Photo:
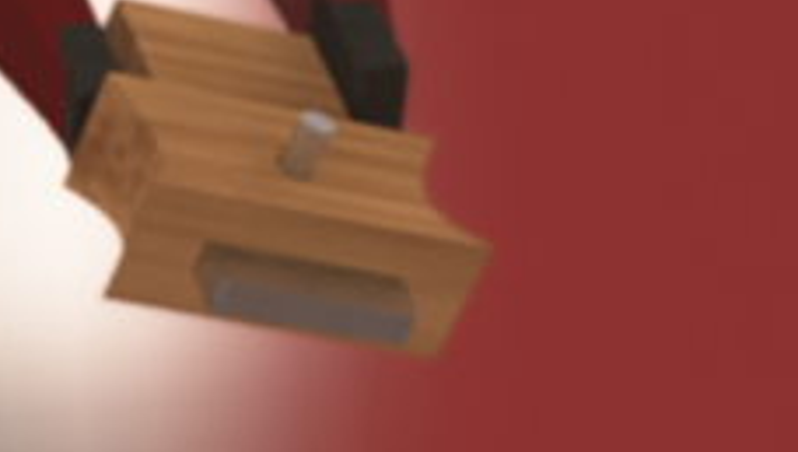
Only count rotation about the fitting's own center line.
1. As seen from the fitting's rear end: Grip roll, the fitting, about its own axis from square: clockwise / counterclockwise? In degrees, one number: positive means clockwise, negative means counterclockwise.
-19

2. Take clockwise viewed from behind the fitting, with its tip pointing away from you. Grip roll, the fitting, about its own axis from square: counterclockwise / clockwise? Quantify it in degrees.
Counterclockwise, 19°

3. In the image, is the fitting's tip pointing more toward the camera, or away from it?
Toward
